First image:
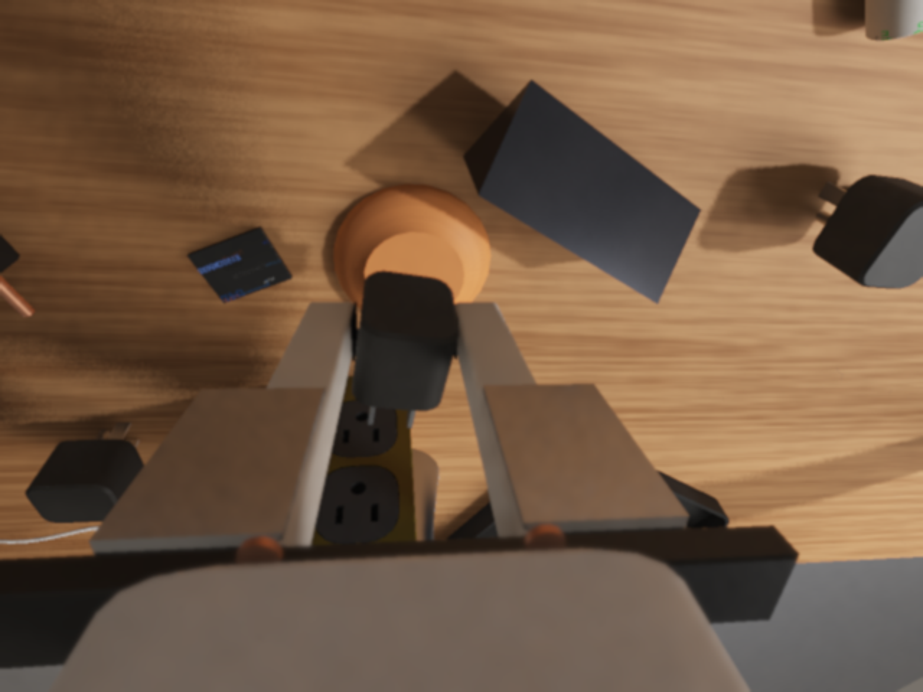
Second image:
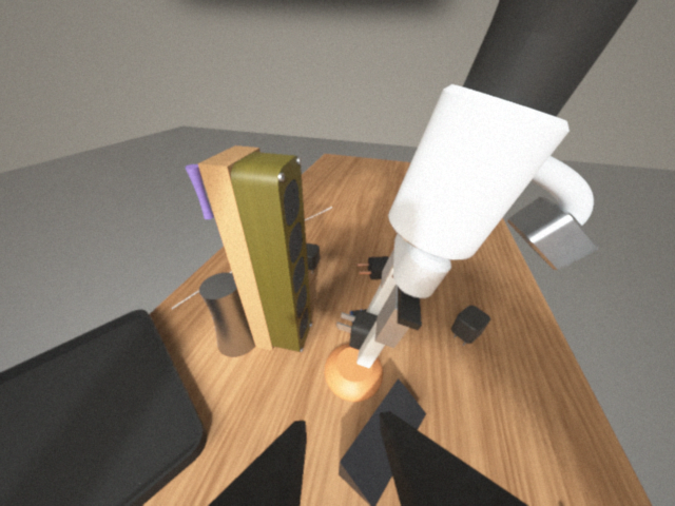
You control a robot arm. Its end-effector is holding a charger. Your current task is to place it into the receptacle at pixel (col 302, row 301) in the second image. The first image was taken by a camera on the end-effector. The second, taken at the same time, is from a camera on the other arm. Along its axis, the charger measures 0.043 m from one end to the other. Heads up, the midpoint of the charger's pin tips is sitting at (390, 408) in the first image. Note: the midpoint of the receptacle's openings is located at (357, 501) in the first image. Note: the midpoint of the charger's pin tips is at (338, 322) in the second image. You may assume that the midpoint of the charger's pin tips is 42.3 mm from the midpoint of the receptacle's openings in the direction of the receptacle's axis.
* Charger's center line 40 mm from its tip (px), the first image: (409, 310)
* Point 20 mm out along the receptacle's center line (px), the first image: (353, 467)
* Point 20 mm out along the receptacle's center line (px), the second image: (320, 304)
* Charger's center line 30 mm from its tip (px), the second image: (368, 332)
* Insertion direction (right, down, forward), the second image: [-0.98, -0.15, 0.16]
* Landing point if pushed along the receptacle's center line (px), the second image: (298, 315)
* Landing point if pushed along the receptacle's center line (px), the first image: (393, 485)
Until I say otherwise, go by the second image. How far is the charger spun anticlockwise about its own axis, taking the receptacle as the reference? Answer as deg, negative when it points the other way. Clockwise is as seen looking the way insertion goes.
-2
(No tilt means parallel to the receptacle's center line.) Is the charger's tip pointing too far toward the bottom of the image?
No
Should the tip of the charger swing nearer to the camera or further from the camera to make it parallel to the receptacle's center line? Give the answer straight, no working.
Nearer
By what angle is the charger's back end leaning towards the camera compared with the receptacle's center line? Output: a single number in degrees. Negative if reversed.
+6
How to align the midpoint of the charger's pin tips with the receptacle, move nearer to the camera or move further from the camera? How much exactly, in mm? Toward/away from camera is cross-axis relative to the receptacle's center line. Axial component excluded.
Further, 3.3 mm
